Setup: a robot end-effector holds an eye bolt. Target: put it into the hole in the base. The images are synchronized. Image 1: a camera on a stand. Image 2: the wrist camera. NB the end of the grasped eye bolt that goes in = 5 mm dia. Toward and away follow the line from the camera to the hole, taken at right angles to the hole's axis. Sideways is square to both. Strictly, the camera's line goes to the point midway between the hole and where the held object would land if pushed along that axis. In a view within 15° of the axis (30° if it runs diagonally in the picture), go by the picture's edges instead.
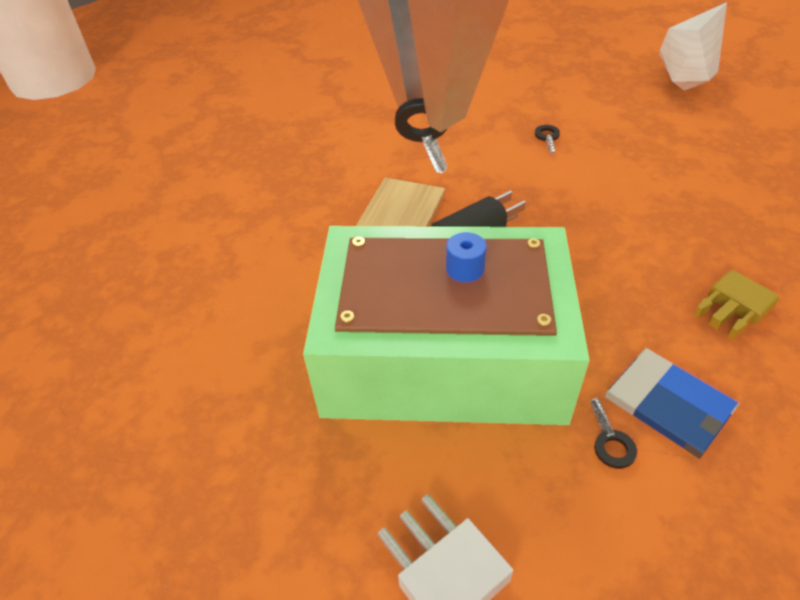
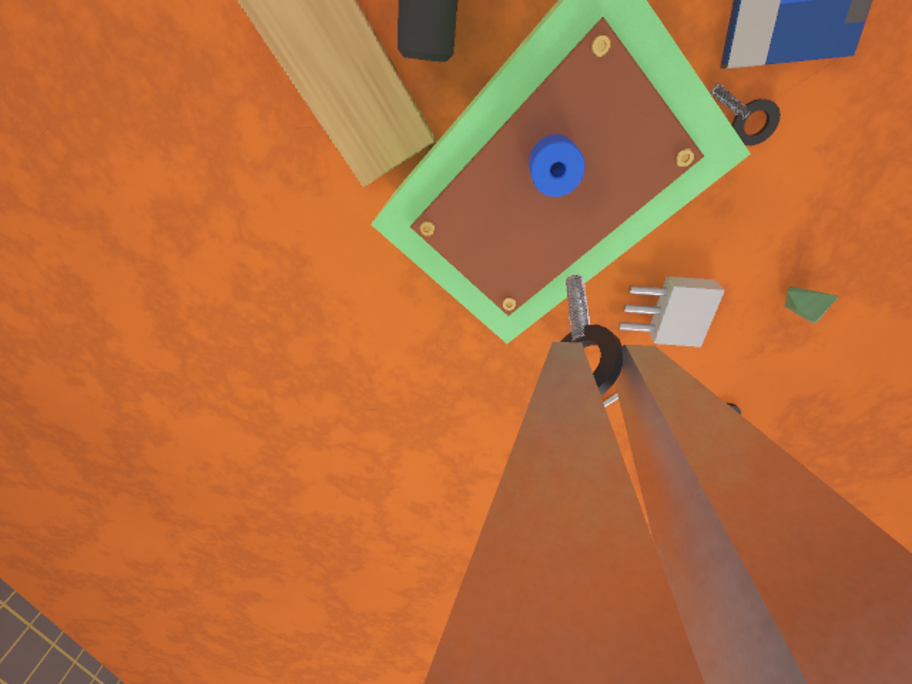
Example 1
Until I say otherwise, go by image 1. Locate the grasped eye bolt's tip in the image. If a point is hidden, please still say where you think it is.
(441, 168)
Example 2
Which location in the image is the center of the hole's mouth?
(466, 244)
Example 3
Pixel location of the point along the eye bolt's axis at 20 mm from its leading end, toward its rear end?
(427, 134)
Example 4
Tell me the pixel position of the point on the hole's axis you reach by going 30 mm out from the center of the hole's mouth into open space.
(469, 192)
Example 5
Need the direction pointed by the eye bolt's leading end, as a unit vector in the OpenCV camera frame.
[0.31, 0.44, 0.84]
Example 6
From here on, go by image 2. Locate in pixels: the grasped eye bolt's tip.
(574, 279)
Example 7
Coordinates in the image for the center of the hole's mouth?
(558, 170)
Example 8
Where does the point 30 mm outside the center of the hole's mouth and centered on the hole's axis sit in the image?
(569, 193)
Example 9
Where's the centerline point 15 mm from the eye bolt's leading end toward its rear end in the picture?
(579, 323)
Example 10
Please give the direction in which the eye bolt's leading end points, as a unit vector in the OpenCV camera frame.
[0.06, -0.82, 0.57]
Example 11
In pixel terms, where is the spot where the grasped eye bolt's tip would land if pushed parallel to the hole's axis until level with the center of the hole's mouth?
(554, 219)
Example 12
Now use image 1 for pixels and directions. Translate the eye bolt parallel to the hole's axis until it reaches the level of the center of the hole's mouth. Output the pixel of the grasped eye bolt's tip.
(440, 263)
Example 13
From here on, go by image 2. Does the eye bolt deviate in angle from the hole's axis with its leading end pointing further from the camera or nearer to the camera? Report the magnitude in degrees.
19.8 degrees nearer
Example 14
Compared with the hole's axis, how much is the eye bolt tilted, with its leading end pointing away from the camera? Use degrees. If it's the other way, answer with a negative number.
-19.8
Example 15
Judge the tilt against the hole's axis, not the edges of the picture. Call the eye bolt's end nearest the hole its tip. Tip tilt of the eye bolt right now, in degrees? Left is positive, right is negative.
-9.2°
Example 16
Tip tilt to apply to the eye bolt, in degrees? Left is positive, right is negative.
+9.2°
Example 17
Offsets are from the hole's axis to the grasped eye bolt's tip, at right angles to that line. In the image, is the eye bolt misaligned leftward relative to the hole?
Yes
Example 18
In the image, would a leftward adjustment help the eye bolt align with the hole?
No
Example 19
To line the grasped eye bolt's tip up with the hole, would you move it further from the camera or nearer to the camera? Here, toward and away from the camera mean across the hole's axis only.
Nearer
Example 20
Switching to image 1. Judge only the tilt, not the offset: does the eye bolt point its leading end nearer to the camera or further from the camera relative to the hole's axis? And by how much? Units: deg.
16.2 degrees further
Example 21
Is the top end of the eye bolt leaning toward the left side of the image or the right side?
Left side
